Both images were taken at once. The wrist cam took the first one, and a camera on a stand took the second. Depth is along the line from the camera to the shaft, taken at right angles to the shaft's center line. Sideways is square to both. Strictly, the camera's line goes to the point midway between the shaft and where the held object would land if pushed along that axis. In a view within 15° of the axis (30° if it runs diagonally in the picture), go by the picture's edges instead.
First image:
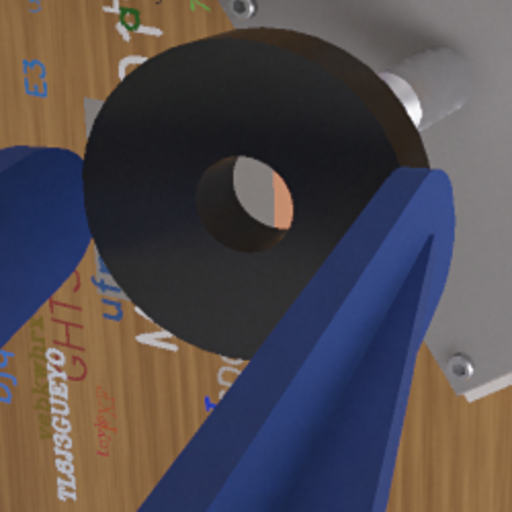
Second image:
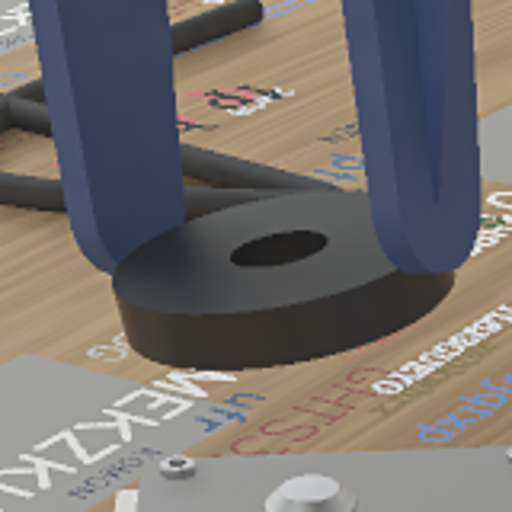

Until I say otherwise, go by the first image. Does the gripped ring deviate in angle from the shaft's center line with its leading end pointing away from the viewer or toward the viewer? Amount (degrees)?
Away, 8.5°
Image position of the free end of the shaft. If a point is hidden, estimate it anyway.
(379, 111)
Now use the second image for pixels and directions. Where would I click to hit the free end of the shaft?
(309, 488)
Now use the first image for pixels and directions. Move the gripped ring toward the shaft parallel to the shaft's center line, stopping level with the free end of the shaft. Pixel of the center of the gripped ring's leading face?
(389, 123)
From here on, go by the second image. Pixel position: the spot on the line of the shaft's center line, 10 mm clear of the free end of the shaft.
(303, 416)
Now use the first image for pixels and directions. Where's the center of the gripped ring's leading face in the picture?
(278, 183)
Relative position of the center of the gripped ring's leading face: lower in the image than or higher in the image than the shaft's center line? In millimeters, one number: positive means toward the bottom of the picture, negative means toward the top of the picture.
2
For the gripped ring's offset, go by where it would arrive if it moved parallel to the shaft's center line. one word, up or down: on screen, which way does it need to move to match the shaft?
up
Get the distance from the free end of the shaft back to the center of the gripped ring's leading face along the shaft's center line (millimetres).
24 mm
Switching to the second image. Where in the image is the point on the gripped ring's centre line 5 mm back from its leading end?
(283, 266)
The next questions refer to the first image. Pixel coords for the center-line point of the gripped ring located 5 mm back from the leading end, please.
(255, 197)
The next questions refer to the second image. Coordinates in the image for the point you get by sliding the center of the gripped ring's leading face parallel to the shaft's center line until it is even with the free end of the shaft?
(306, 480)
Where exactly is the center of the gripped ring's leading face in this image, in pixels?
(292, 304)
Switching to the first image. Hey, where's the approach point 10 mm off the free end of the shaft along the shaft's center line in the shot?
(338, 133)
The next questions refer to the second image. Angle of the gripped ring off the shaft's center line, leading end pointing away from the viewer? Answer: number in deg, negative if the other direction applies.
-2.6
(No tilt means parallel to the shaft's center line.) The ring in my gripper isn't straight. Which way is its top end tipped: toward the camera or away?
Away from the camera.
